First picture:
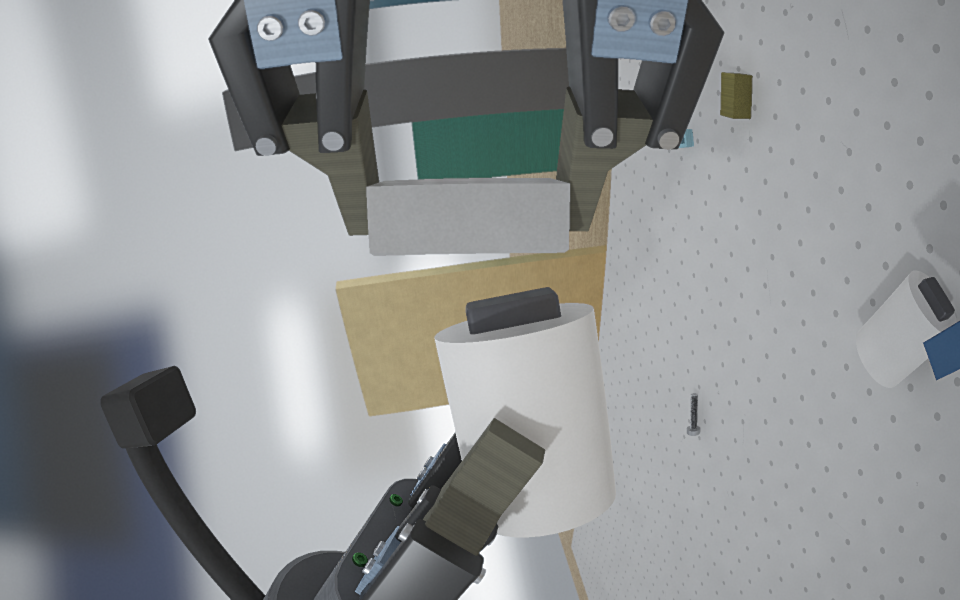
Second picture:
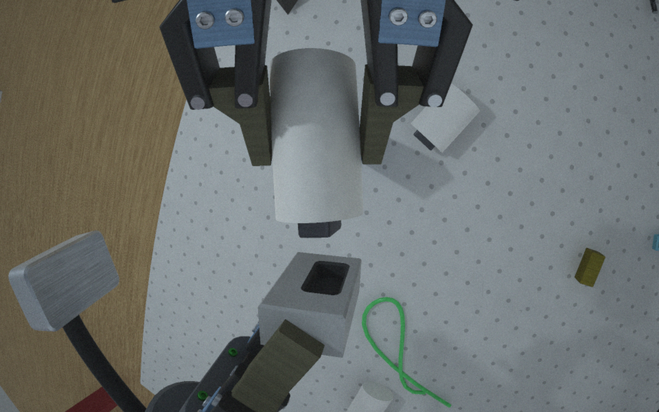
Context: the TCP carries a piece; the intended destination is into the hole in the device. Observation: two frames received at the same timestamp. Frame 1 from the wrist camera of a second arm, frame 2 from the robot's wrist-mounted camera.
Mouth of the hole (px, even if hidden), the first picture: (478, 241)
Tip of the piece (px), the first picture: (509, 297)
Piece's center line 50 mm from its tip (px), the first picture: (539, 467)
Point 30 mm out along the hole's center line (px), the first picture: (479, 350)
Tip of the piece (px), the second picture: (321, 232)
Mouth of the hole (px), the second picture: (326, 276)
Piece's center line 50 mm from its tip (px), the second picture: (314, 98)
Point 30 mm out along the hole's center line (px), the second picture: (329, 196)
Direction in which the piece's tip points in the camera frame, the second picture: [0.05, 1.00, 0.08]
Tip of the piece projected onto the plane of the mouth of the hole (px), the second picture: (320, 266)
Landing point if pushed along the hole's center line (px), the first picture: (509, 244)
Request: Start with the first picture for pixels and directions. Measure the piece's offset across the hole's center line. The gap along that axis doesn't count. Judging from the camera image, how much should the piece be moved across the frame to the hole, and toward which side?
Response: 8 mm toward the left
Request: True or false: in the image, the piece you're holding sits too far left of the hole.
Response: False
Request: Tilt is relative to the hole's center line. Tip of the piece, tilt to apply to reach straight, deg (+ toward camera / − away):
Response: 6.0°
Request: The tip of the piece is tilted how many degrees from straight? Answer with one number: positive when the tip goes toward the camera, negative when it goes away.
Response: -6.0°
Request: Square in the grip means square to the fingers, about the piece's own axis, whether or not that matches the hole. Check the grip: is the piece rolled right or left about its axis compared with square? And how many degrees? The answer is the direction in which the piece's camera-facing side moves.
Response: Right, 14.8°
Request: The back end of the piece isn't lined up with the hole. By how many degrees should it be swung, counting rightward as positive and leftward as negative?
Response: -10.3°
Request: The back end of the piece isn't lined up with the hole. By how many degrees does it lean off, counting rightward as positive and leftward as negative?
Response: +10.3°
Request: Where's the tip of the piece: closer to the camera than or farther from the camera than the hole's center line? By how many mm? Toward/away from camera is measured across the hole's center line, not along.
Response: Closer, 4 mm
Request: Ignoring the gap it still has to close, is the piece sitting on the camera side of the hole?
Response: Yes
